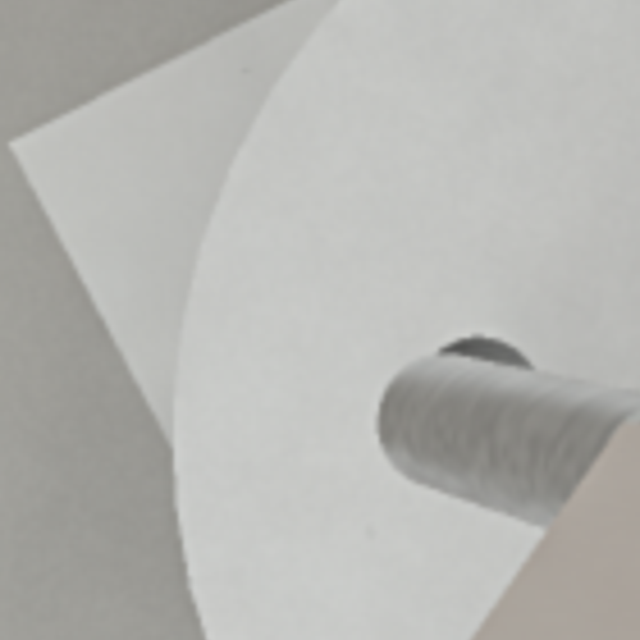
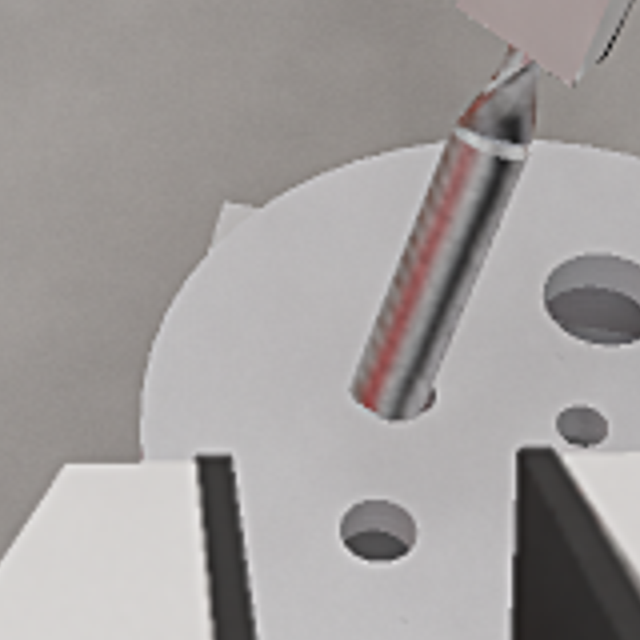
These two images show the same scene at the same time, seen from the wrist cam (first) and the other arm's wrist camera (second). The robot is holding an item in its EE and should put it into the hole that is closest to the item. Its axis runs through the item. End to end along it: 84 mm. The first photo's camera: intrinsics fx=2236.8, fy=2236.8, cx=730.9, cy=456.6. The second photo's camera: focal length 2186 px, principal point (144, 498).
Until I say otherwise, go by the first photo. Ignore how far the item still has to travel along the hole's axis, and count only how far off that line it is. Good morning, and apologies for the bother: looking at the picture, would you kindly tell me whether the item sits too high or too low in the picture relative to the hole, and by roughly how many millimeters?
Too high, by 1.6 mm

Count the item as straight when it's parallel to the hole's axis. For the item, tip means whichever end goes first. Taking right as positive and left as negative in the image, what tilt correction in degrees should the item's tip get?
29°
